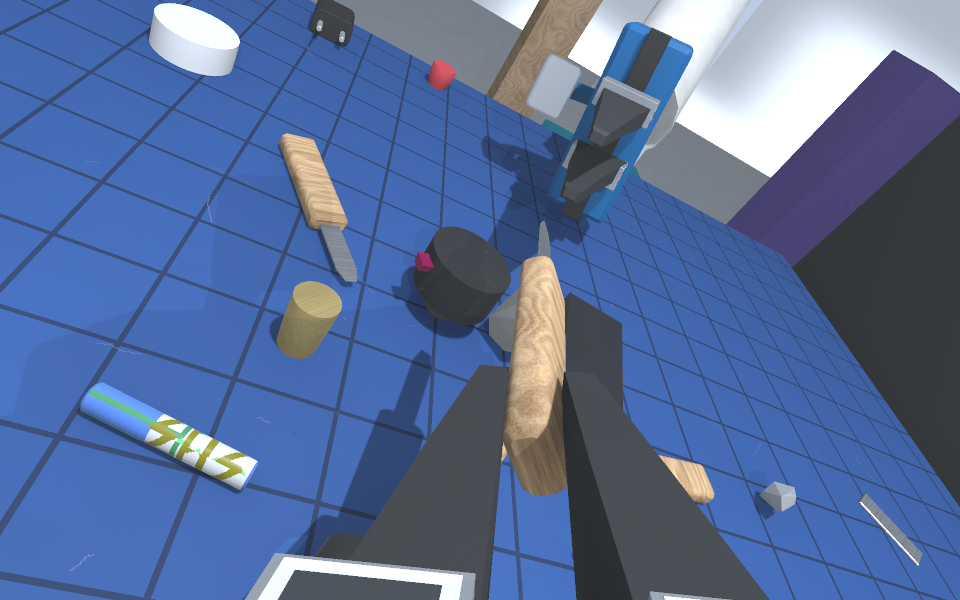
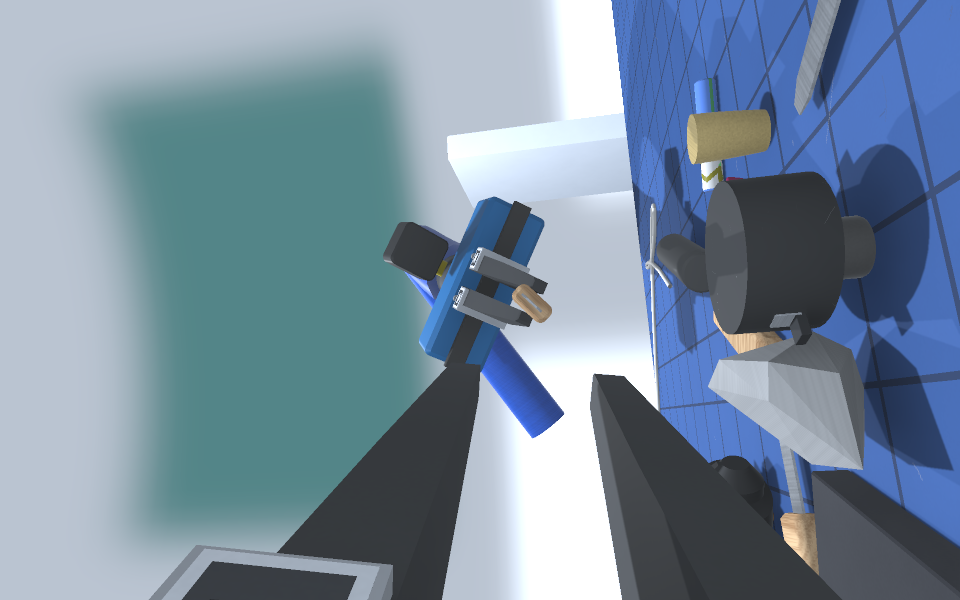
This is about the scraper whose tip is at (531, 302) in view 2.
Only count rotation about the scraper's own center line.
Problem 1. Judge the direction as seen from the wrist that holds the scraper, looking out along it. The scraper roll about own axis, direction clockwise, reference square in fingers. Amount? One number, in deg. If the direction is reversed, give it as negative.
-19
